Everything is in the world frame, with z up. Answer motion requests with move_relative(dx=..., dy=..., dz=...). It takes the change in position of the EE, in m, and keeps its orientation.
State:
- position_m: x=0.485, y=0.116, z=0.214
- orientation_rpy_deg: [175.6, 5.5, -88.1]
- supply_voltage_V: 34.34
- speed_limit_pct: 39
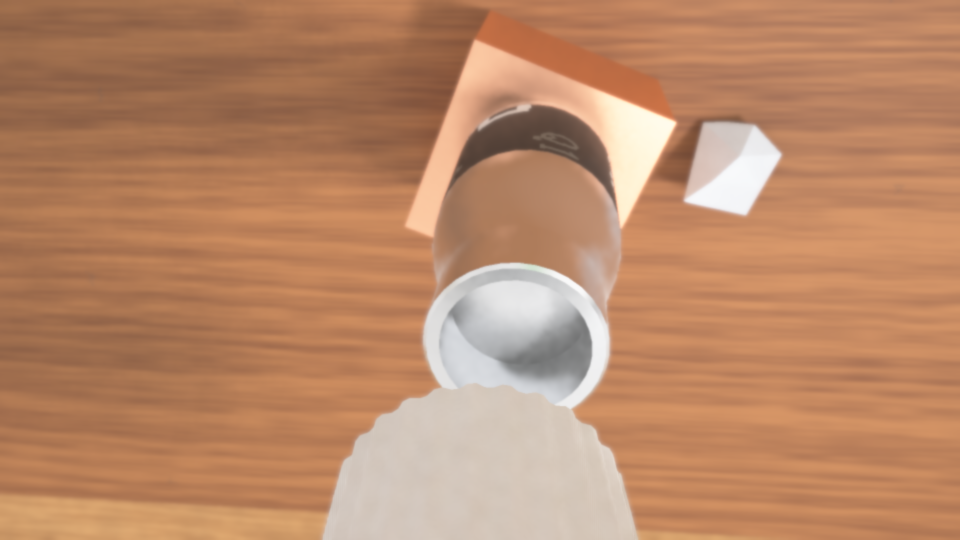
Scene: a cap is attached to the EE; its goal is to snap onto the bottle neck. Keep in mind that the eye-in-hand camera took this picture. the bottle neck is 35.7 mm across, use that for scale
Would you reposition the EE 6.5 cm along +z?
move_relative(dx=0.000, dy=0.000, dz=0.065)
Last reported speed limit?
39%
